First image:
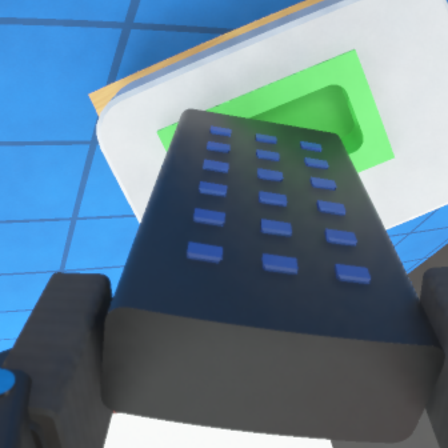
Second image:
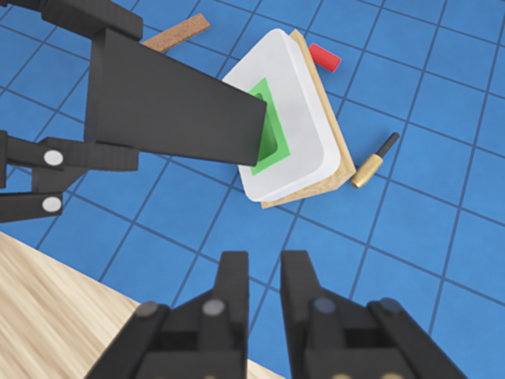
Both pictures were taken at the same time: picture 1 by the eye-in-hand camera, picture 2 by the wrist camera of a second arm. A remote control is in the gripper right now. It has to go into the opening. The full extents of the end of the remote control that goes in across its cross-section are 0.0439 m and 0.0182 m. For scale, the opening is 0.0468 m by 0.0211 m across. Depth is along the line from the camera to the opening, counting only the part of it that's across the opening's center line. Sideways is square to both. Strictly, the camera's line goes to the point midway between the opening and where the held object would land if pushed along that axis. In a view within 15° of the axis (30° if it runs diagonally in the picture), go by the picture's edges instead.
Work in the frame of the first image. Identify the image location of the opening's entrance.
(277, 145)
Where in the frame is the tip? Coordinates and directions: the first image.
(257, 152)
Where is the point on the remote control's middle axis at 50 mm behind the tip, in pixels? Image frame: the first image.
(262, 236)
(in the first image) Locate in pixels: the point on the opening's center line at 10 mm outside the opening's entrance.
(279, 157)
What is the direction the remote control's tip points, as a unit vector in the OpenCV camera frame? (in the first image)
[-0.01, -0.29, 0.96]
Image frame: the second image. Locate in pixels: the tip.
(252, 133)
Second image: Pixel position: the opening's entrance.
(258, 127)
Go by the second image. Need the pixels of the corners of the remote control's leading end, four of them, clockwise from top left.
(248, 101), (268, 100), (256, 167), (237, 164)
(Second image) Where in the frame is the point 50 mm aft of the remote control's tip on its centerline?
(188, 115)
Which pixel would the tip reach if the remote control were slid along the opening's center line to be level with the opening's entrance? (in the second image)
(258, 135)
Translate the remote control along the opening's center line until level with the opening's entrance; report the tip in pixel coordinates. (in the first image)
(256, 145)
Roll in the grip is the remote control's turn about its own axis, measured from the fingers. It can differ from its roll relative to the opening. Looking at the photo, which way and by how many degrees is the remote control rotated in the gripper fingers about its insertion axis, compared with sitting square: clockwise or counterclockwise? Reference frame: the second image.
clockwise, 10.8°
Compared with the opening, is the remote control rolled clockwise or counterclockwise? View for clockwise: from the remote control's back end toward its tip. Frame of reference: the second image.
clockwise
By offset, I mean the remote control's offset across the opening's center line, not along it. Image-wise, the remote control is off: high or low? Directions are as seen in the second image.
Low
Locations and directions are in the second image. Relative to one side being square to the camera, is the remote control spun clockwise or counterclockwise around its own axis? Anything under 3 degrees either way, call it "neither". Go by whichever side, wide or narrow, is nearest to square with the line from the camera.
counterclockwise
